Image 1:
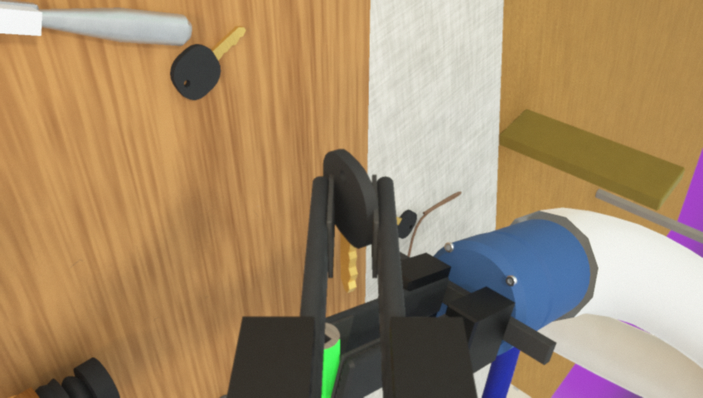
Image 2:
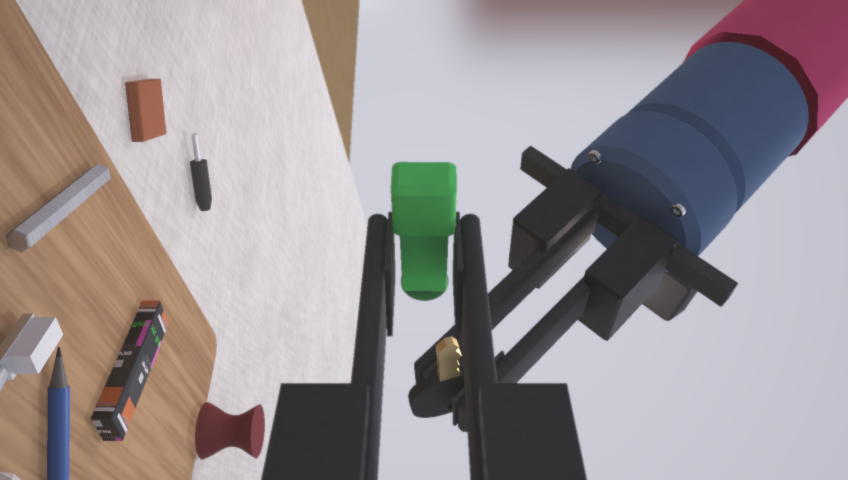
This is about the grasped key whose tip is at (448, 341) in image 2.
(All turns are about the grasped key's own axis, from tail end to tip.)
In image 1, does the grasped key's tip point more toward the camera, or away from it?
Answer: away

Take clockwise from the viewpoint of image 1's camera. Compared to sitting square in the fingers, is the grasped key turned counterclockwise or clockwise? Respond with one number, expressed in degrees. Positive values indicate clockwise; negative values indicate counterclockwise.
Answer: -29

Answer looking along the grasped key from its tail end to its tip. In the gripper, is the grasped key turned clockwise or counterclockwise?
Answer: counterclockwise

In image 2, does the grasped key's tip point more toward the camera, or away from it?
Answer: toward
